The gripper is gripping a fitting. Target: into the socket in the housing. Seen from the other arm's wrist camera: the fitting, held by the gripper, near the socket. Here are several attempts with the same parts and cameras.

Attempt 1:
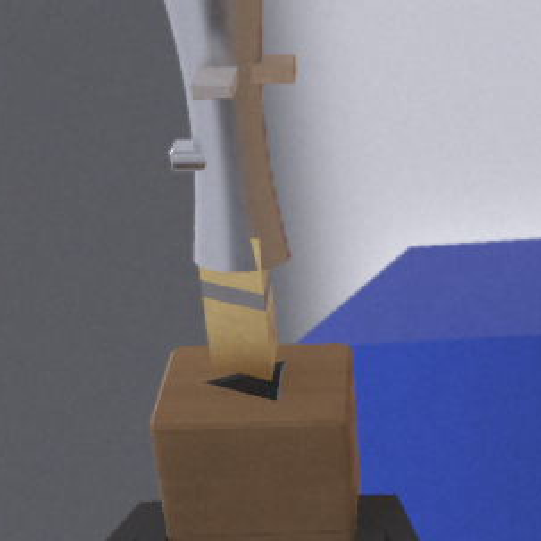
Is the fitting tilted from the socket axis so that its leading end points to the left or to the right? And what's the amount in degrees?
0°
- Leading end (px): (254, 365)
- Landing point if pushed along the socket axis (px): (255, 381)

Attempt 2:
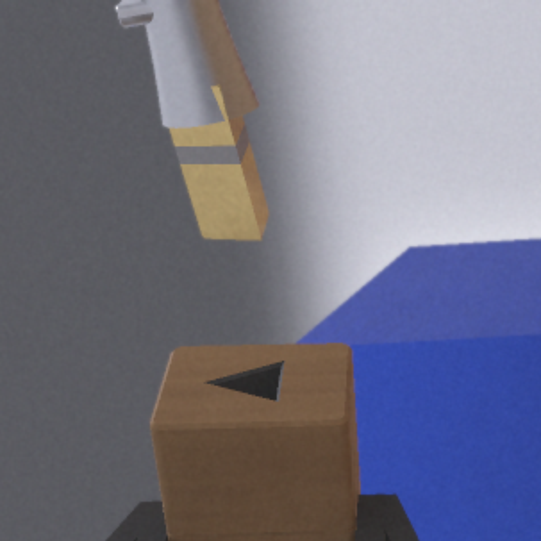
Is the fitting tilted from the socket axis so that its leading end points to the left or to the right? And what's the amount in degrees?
Right, 10°
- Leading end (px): (245, 231)
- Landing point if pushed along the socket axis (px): (258, 363)

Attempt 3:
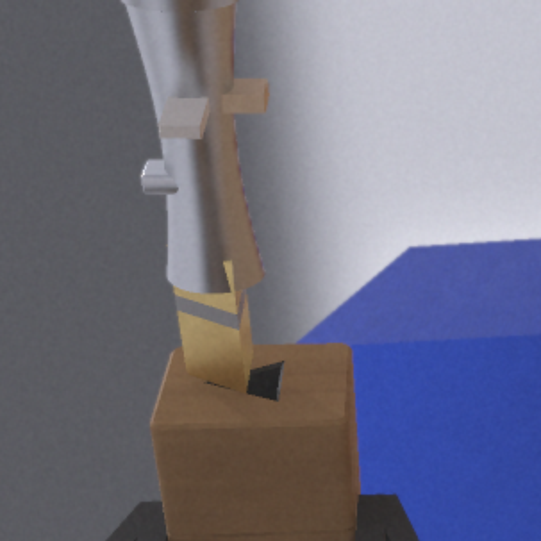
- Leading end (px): (229, 374)
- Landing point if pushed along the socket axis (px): (229, 379)

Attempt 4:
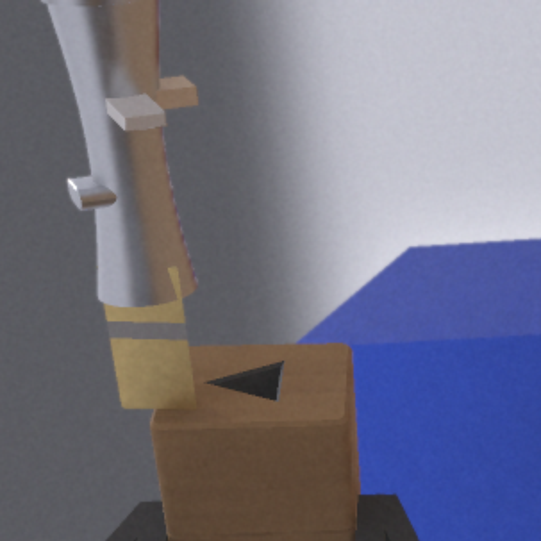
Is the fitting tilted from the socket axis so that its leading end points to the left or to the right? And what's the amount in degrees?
0°
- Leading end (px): (165, 399)
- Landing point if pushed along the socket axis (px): (165, 403)

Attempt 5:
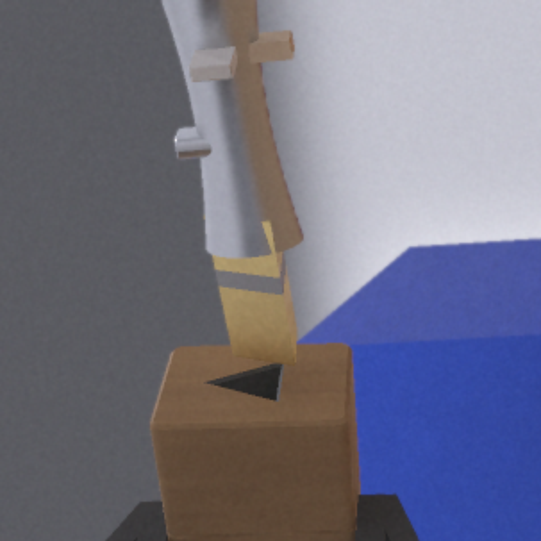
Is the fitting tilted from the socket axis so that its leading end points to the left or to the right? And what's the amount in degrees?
Right, 5°
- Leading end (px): (275, 352)
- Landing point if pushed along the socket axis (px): (278, 384)

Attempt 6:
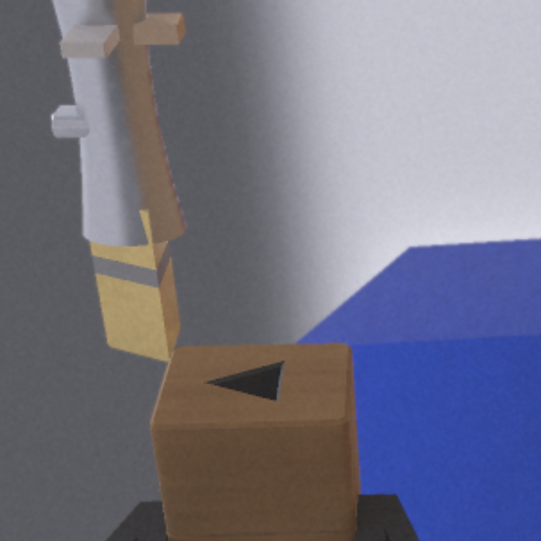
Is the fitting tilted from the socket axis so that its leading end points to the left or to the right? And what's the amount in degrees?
0°
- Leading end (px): (153, 346)
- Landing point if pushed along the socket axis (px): (162, 404)
